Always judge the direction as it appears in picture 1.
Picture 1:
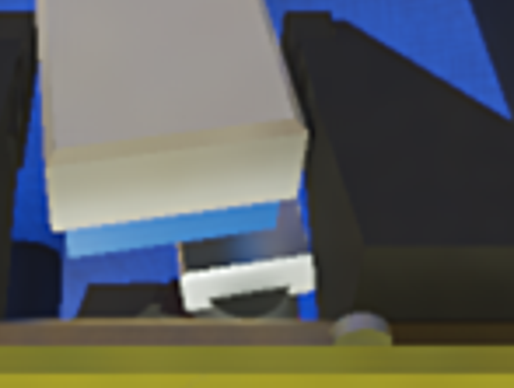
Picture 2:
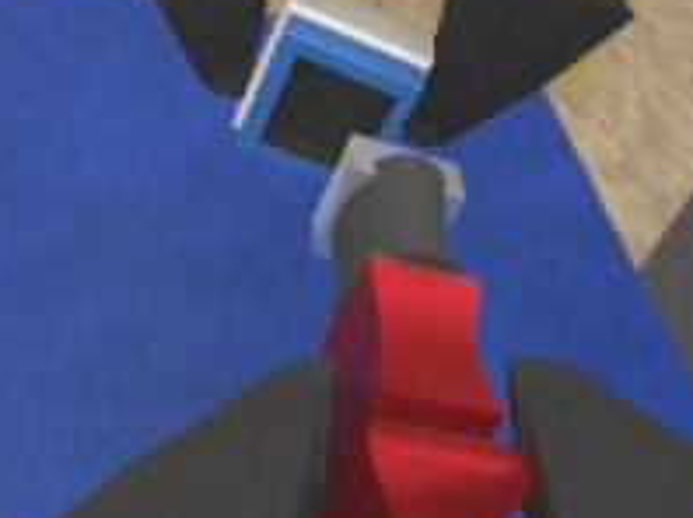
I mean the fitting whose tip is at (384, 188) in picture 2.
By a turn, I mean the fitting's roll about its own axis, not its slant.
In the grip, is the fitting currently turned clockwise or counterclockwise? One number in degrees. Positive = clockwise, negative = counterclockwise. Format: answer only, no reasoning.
-24
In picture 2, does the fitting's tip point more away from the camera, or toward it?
Away
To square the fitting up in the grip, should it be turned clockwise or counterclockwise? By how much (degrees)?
Clockwise, 24°
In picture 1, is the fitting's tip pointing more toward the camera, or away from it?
Toward
